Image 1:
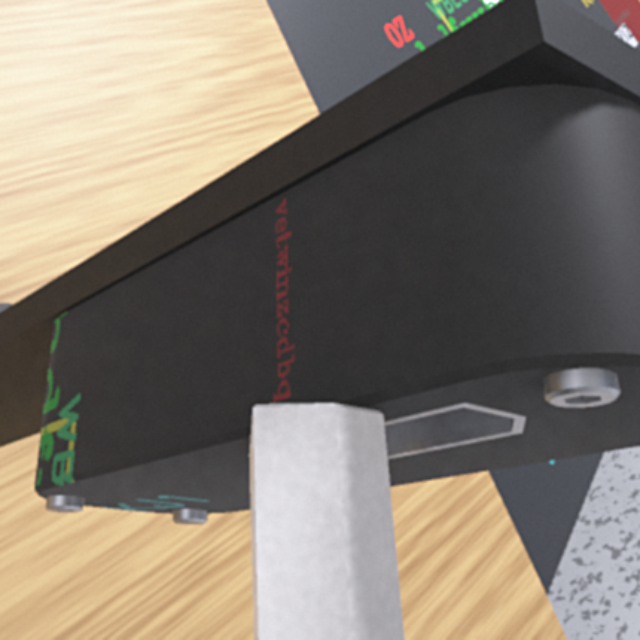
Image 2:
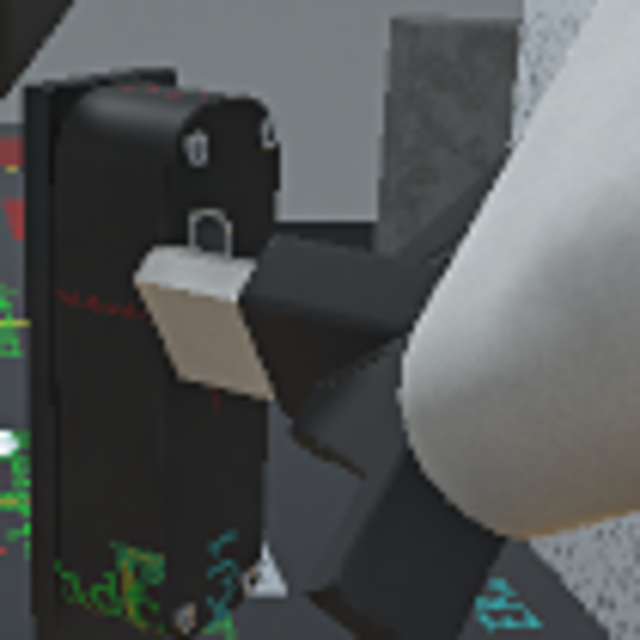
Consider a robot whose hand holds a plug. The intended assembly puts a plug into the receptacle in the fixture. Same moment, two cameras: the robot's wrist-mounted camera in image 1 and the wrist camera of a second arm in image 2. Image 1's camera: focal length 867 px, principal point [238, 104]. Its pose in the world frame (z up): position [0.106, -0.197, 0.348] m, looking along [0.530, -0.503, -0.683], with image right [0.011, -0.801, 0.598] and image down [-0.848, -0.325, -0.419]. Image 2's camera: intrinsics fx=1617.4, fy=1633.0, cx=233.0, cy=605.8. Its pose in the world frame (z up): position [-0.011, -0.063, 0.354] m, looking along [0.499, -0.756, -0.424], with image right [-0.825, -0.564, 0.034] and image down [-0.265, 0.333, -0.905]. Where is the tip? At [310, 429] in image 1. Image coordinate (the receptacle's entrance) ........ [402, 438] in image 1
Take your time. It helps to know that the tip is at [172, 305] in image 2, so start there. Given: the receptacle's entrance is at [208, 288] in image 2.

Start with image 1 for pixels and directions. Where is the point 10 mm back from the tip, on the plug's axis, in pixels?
[318, 578]
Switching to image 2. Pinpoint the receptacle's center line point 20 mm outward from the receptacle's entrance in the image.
[326, 313]
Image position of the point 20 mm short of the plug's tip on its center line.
[295, 332]
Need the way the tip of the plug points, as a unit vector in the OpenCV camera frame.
[-0.85, -0.26, 0.46]
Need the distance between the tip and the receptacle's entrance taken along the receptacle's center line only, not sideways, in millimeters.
0.5 mm
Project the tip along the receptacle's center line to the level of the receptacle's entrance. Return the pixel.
[169, 304]
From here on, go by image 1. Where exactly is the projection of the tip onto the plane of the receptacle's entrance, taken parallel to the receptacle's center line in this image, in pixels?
[309, 422]
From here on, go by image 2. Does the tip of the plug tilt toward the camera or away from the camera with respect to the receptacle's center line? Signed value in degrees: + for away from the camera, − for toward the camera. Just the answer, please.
-3
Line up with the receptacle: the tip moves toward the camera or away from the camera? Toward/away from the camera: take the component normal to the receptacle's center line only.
away
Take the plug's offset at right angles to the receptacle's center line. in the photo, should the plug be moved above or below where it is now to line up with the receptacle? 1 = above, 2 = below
1
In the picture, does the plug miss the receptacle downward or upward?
It misses downward in the picture.
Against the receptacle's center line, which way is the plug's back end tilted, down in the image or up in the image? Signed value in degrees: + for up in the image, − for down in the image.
0
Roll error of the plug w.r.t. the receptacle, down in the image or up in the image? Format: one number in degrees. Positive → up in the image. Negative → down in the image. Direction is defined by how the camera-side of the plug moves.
-37
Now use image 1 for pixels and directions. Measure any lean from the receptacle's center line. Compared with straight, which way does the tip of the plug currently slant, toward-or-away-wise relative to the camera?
Toward the camera
